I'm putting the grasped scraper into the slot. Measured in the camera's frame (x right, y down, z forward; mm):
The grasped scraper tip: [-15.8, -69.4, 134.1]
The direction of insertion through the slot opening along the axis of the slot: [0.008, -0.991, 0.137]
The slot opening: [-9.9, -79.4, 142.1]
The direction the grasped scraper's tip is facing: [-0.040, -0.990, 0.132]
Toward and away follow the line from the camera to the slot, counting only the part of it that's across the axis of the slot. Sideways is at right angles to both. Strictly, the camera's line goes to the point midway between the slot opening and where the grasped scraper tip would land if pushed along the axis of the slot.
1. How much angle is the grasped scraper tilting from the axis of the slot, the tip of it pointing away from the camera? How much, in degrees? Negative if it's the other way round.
0

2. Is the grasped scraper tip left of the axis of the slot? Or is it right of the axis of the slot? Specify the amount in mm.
left, 6 mm

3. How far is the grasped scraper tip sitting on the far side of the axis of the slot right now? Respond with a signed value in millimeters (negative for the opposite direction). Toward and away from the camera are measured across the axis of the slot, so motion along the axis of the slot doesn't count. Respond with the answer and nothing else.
-6

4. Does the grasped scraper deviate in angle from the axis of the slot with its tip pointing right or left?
left
